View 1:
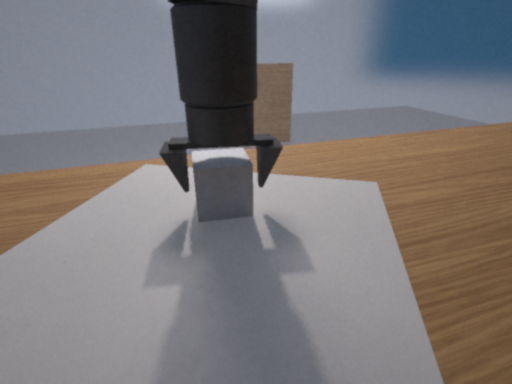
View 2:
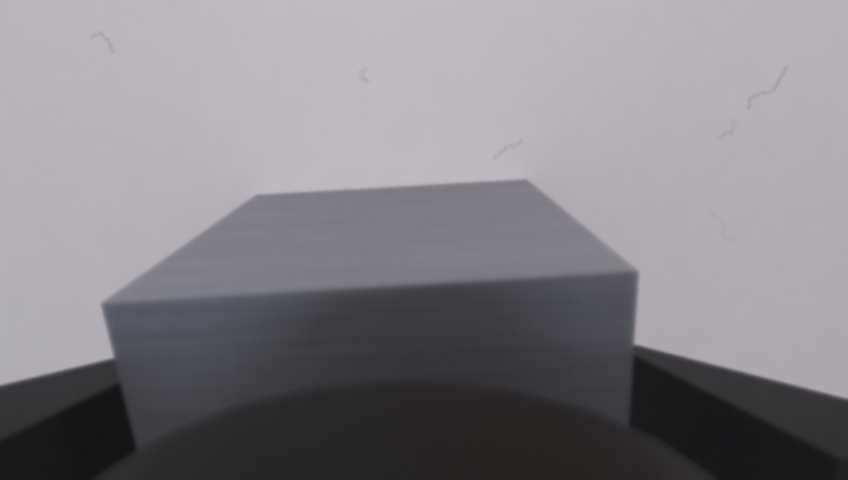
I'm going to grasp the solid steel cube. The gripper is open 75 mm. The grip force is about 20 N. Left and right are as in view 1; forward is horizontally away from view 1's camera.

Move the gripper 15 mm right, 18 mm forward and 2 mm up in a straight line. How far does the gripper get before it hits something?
About 7 mm
